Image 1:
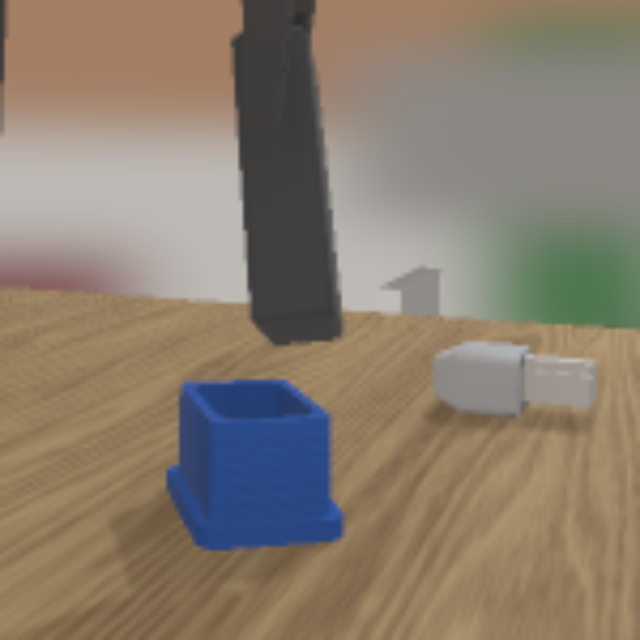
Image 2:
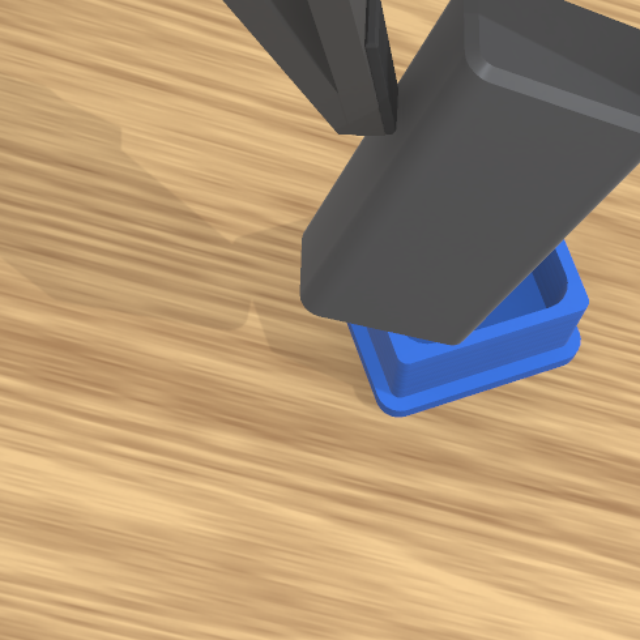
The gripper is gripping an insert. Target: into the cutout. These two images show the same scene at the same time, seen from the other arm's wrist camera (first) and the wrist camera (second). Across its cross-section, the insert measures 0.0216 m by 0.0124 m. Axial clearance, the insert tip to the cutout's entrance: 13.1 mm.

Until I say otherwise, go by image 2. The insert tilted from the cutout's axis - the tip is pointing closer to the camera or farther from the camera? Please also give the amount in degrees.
Closer, 11°
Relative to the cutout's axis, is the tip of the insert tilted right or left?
Left
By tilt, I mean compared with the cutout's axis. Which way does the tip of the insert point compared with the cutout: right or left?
Left
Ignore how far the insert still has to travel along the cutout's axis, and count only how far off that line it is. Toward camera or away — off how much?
11 mm toward the camera.
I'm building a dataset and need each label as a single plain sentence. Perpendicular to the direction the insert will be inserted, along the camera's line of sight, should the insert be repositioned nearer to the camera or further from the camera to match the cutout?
It should be repositioned further from the camera.
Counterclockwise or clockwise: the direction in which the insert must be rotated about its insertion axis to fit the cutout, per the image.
counterclockwise
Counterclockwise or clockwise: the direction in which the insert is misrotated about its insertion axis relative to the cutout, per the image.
clockwise
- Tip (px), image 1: (300, 332)
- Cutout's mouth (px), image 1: (251, 399)
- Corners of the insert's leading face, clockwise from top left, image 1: (256, 324), (328, 316), (339, 339), (274, 346)
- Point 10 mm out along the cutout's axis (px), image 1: (252, 336)
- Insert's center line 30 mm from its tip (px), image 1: (283, 145)
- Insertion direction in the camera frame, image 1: [-0.02, 1.00, -0.06]
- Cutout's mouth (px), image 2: (473, 274)
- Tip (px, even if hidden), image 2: (382, 290)
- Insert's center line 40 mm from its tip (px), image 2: (541, 91)
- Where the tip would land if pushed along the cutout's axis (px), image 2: (377, 329)
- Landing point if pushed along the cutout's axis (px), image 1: (298, 421)
